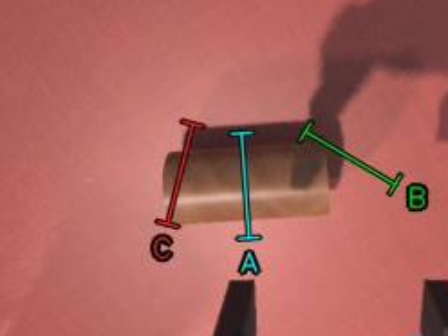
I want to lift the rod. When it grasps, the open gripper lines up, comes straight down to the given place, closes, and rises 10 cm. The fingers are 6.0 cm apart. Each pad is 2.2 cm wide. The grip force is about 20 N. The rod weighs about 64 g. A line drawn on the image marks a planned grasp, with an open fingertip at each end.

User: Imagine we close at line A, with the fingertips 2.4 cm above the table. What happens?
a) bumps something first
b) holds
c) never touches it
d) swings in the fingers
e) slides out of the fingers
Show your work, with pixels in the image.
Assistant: Open fingertips: (241, 133) and (248, 238)
Way in: clear.
The fingers overlap it by 1.6 cm from their tips.
Width at the pads: 3.9 cm
Once gripped, the pads press on it about 15° from head-on.
Weight: about 64 g
Center of mass: (250, 183), 0.2 cm horizontally from the middle of where it's gripped
The pads can hold that.
Answer: b
